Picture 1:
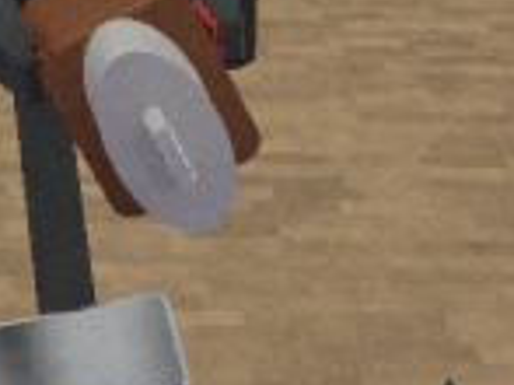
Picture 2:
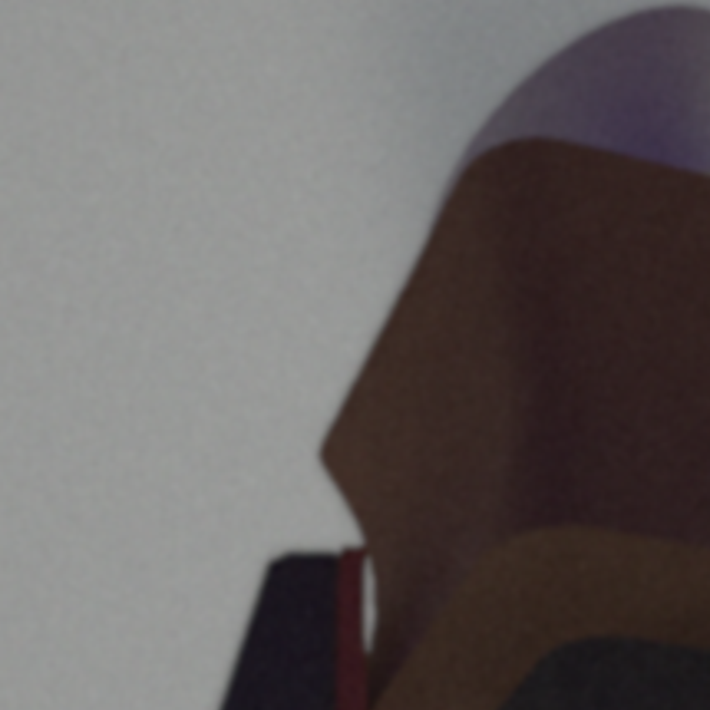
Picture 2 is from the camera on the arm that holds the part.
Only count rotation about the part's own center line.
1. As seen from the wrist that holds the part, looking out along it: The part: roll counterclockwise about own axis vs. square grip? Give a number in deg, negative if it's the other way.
-18.1
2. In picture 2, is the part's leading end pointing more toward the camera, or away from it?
away
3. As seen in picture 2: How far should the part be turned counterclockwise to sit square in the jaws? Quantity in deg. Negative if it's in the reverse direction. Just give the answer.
18.1
